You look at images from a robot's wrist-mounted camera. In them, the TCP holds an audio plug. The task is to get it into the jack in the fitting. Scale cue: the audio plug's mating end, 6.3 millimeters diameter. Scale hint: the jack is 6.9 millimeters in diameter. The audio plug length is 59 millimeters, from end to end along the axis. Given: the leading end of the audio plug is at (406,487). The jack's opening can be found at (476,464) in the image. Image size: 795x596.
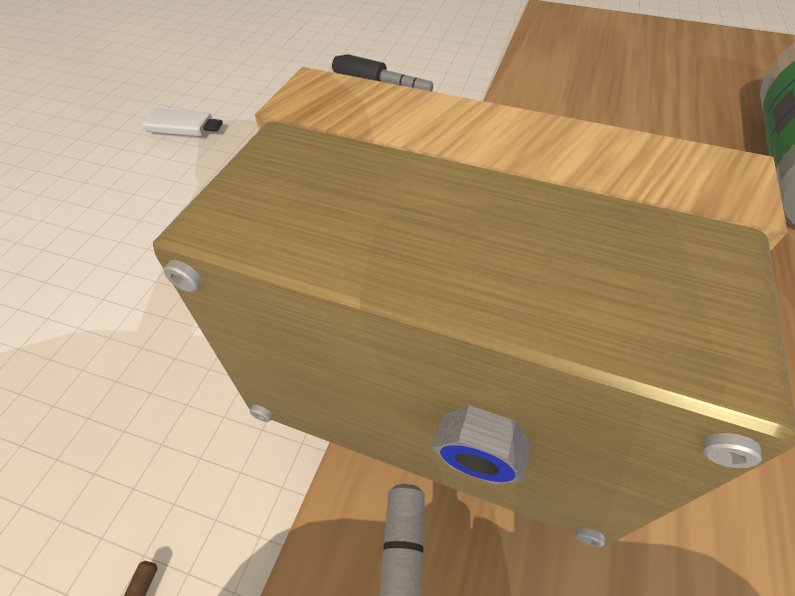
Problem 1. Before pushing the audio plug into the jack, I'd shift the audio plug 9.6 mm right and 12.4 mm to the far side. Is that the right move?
Not yet. That move goes the wrong way. Swing the audio plug's tail end 16° left, pivoting on its leading end. Move the audio plug 9.6 mm right and 12.4 mm to the near side. Then guide it straight in.
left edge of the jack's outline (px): (455,456)
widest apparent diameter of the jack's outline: 47 px
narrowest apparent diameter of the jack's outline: 16 px
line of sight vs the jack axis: 70°
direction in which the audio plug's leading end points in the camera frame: [0.07, -0.78, 0.62]
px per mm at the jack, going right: 6.7
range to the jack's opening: 7.7 cm
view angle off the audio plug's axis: 74°
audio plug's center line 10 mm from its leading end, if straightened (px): (386,548)
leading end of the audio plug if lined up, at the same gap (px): (470,488)
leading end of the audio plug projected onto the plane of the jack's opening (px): (414,466)
